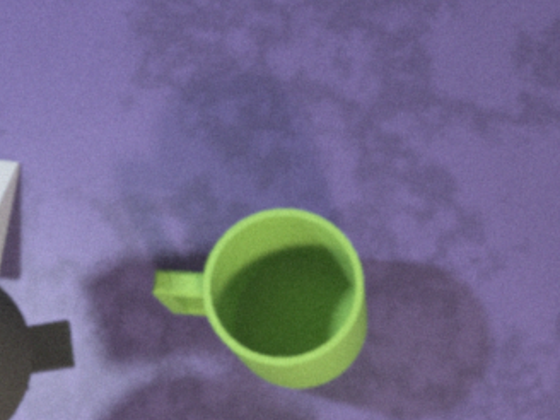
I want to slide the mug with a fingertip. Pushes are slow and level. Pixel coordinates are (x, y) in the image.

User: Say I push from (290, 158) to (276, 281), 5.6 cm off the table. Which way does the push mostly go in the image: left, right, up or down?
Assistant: down

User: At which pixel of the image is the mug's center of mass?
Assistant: (281, 305)

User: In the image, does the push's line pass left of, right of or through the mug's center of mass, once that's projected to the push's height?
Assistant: Through it

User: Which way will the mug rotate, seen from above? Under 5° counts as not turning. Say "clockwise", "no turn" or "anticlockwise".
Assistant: no turn
